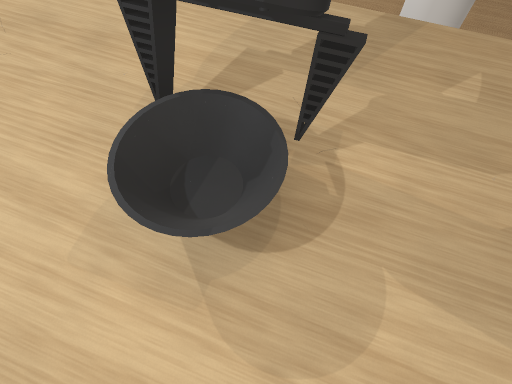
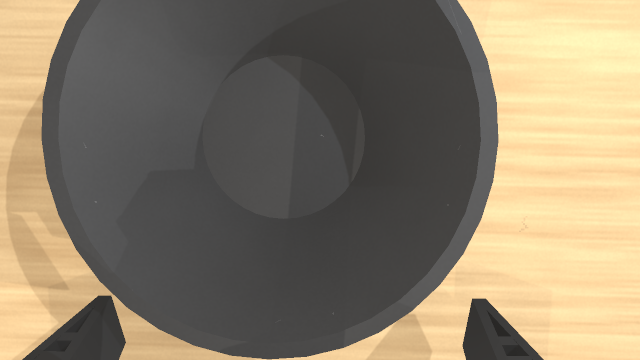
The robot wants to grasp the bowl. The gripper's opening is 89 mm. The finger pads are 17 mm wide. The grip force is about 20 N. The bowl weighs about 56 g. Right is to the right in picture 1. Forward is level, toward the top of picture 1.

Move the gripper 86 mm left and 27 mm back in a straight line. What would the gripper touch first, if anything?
The bowl
